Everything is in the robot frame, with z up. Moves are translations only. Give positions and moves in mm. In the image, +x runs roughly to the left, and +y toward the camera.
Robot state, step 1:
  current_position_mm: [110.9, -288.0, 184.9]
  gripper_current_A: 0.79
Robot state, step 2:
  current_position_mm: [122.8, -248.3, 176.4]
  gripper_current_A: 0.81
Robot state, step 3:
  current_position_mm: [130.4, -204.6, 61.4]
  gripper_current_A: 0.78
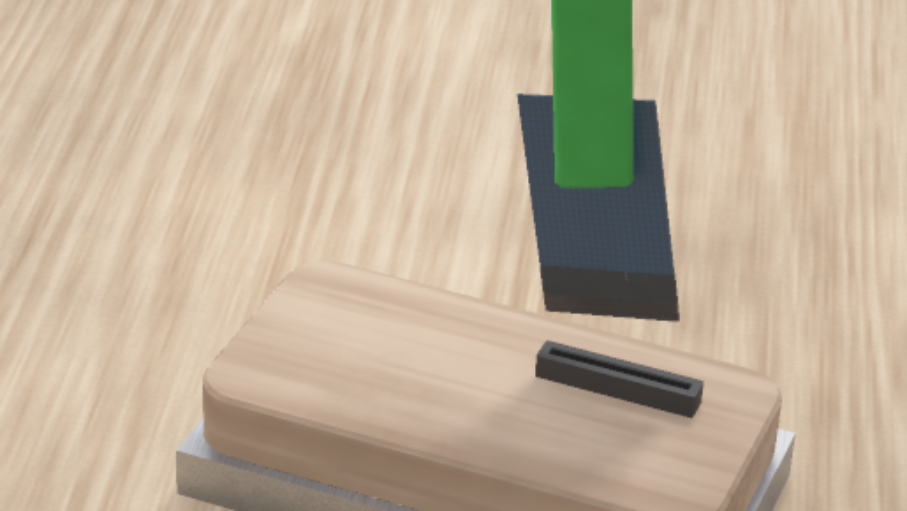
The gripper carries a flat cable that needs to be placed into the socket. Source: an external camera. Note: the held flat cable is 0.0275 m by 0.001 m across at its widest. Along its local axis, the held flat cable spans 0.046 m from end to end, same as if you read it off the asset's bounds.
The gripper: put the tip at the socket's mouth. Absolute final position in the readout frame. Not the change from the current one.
[128.3, -201.1, 51.5]
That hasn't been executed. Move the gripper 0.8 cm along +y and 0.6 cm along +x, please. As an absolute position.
[136.4, -196.6, 61.4]
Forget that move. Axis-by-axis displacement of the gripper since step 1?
[19.5, 83.4, -123.5]
